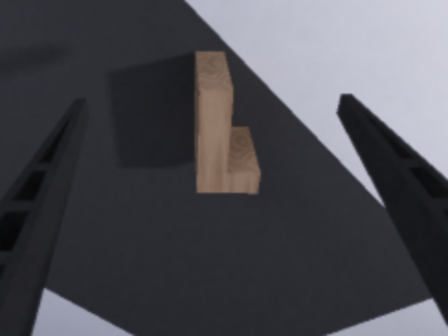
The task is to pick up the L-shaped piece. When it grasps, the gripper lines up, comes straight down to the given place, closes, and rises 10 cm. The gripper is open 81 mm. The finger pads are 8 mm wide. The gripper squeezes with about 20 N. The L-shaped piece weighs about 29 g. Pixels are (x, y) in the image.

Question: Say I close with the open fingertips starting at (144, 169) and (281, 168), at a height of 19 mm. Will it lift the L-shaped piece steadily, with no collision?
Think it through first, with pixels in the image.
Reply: Way in: clear.
The fingers overlap it by 16 mm from their tips.
Width at the pads: 33 mm
Once gripped, the pads press on it head-on.
Weight: about 29 g
Center of mass: (216, 130), 29 mm horizontally from the middle of where it's gripped
The pads can hold that.
Answer: Yes.
